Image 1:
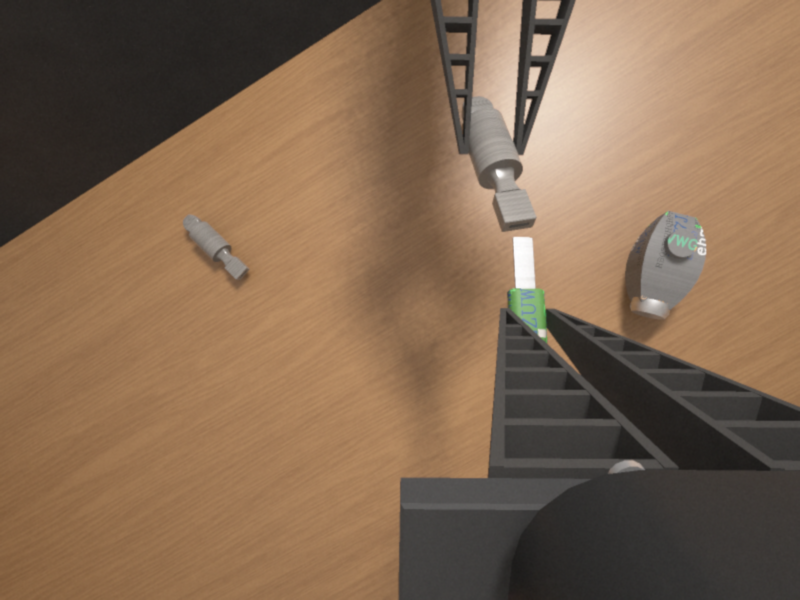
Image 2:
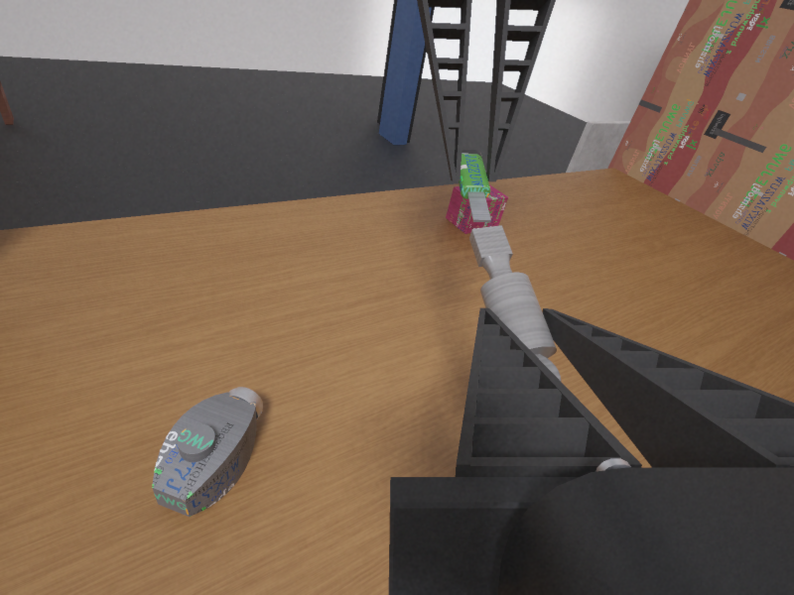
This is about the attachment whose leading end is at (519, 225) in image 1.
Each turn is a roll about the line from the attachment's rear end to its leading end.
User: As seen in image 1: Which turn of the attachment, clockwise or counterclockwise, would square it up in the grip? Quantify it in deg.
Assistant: clockwise, 1°
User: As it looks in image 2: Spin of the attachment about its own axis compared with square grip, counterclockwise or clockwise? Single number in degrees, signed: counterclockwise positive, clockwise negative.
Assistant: -1
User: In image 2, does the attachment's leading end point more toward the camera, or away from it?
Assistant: away
